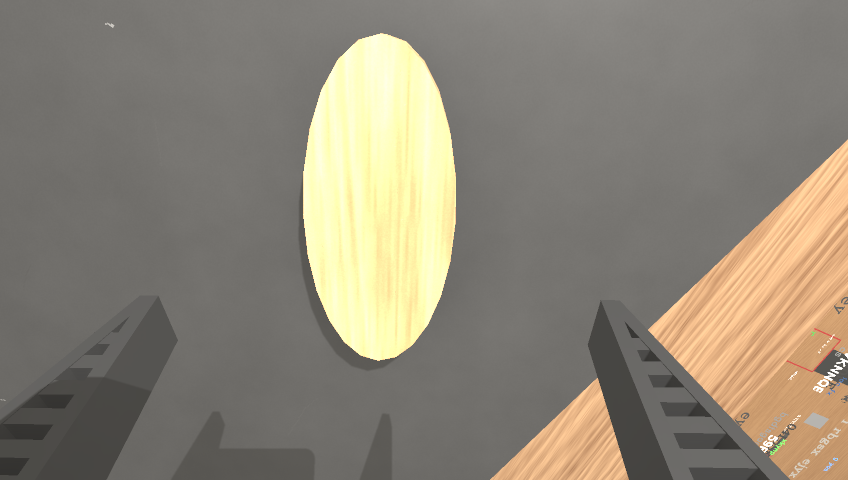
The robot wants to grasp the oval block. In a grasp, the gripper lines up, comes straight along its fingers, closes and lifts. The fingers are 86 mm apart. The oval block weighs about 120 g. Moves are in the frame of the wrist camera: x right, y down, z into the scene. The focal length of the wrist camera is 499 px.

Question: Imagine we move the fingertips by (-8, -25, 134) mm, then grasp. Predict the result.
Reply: It's held firmly, and lifts cleanly.
